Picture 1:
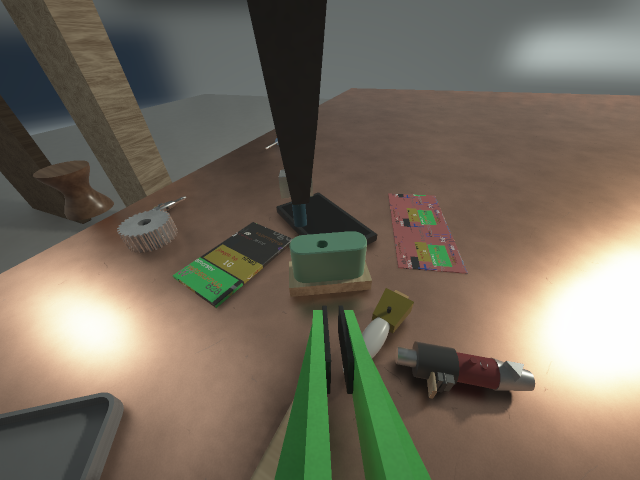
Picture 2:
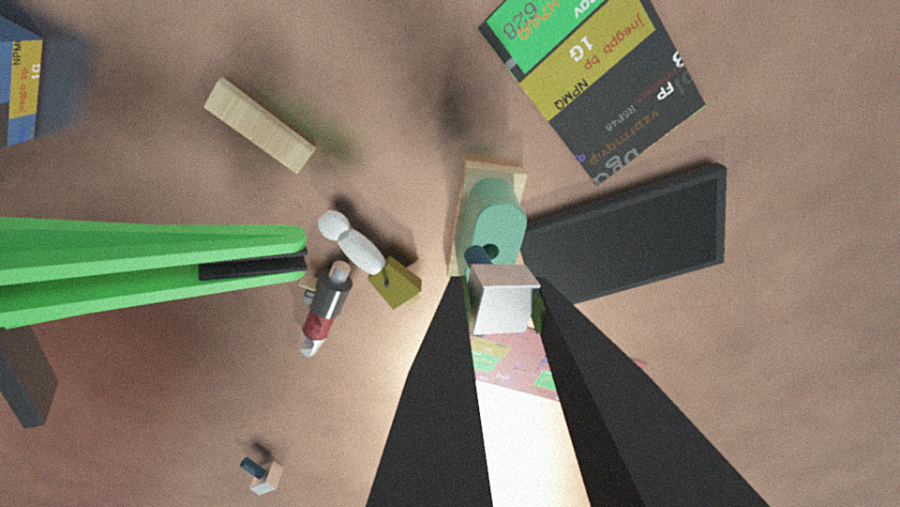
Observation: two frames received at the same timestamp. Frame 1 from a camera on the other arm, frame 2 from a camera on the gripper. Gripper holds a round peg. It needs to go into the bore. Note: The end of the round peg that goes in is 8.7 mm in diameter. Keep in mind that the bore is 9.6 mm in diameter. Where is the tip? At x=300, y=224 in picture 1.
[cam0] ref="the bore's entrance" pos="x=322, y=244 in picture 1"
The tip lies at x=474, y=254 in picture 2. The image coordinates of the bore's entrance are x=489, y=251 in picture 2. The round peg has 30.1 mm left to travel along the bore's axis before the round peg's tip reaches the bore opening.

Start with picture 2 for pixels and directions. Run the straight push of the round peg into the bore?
Not yet. Swing the round peg's rear end 11 degrees left and 3 degrees towards the camera, pivoting on its tip. Move the round peg 6.7 mm right and 19.0 mm away from the camera. Then slide it straight in.
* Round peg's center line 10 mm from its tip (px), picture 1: x=299, y=210
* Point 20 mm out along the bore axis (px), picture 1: x=321, y=223
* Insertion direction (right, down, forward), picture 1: [0.03, 0.78, 0.63]
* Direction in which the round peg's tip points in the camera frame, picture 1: [0.06, 0.88, 0.46]
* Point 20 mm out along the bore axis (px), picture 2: x=495, y=274
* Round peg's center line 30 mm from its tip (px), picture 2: x=499, y=300
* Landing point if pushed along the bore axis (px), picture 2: x=468, y=221
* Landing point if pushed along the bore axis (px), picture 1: x=303, y=256
